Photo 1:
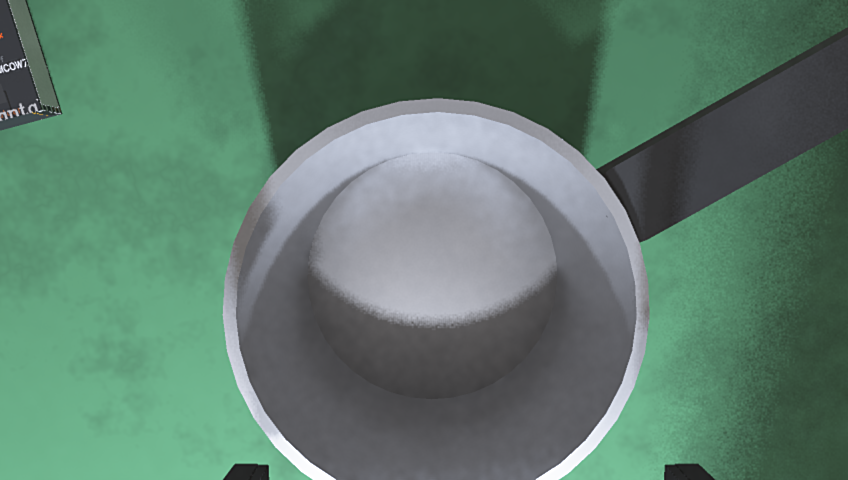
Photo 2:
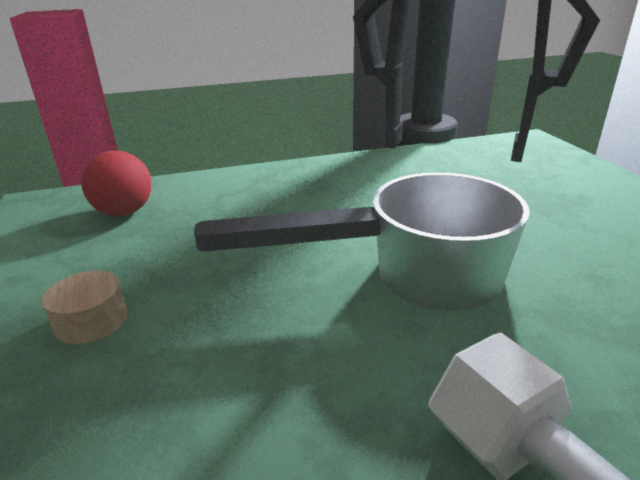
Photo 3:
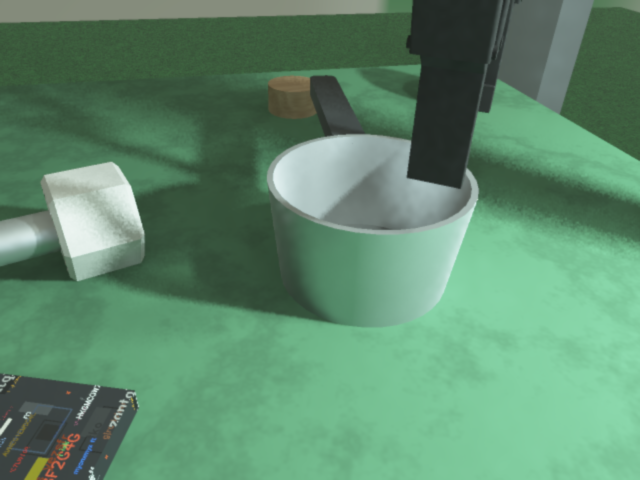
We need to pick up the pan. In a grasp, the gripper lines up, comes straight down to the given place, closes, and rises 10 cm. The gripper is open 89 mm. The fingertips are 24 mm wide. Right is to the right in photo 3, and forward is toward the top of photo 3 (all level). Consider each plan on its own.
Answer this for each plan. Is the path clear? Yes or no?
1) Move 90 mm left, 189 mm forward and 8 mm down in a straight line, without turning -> Yes
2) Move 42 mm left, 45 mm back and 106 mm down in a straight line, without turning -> No
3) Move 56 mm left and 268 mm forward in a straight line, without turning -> Yes
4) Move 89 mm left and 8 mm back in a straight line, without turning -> Yes
